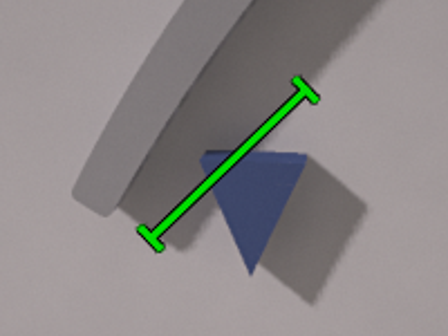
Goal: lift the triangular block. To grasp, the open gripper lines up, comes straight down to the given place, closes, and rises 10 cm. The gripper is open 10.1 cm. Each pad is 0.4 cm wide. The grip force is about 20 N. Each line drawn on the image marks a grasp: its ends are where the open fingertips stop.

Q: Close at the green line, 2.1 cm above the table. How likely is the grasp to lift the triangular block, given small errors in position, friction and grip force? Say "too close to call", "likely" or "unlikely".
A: unlikely
